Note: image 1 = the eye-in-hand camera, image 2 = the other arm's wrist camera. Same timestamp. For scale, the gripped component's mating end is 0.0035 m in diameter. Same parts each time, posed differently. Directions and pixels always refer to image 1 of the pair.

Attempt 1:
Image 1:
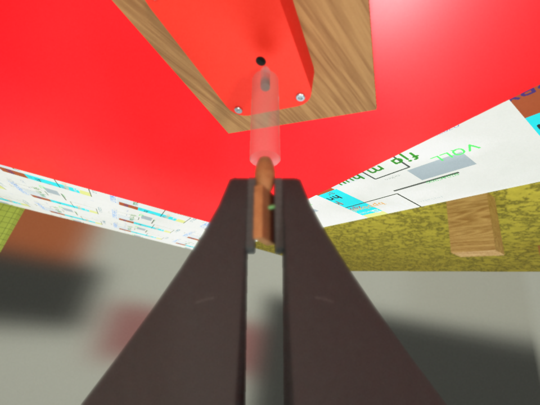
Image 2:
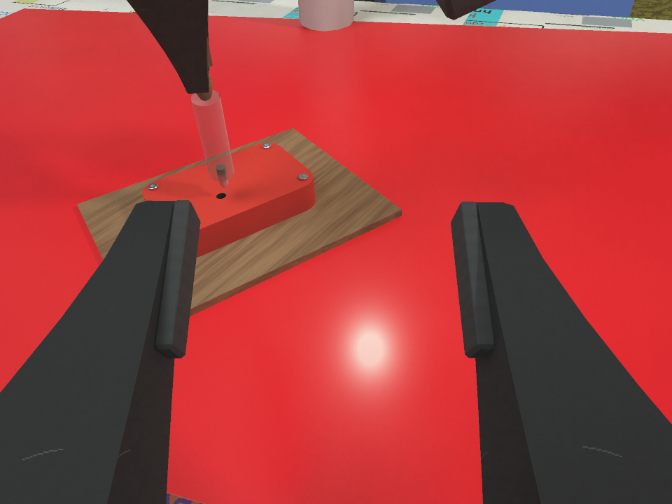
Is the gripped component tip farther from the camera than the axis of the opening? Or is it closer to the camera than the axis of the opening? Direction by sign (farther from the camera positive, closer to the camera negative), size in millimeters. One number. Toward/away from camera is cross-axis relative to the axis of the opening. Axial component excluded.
-3.3
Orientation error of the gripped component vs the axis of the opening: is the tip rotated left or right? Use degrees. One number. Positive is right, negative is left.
-9.3
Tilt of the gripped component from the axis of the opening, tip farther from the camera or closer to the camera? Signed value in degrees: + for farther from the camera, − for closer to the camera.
4.7
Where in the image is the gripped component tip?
(265, 67)
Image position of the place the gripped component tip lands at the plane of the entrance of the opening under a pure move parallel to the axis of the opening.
(268, 56)
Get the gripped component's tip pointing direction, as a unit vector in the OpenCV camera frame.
[-0.01, -0.92, 0.40]
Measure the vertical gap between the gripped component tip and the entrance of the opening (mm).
6.1 mm

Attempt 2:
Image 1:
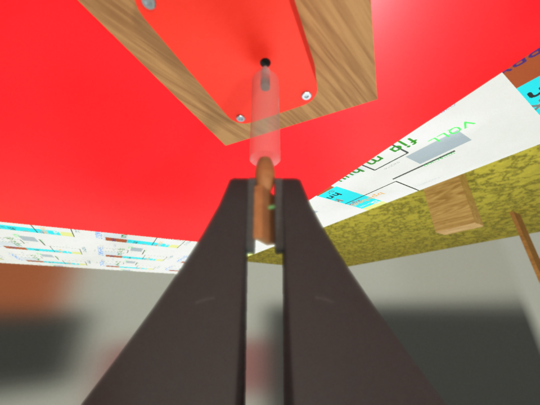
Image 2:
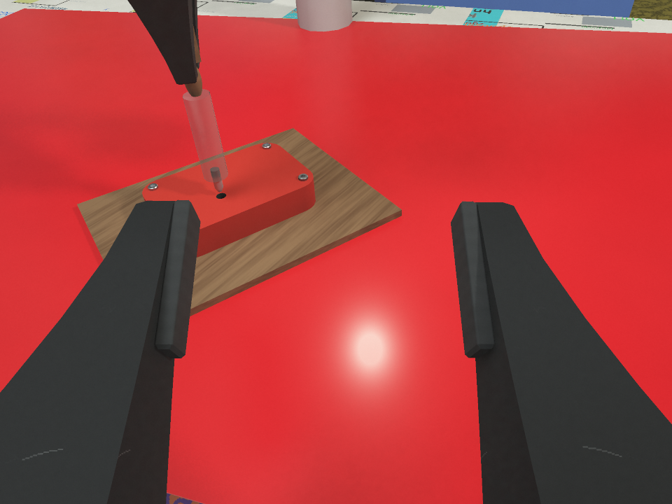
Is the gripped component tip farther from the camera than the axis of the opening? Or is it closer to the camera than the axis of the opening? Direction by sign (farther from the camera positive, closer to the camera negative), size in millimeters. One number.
0.0
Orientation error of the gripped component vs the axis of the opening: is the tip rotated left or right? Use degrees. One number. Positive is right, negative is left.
0.0
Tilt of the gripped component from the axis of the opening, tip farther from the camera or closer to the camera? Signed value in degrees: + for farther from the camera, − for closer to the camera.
0.0
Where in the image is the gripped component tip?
(265, 67)
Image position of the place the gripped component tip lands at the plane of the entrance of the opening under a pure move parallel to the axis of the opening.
(265, 62)
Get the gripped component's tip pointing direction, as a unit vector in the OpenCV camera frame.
[-0.01, -0.92, 0.40]
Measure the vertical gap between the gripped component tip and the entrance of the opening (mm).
2.5 mm
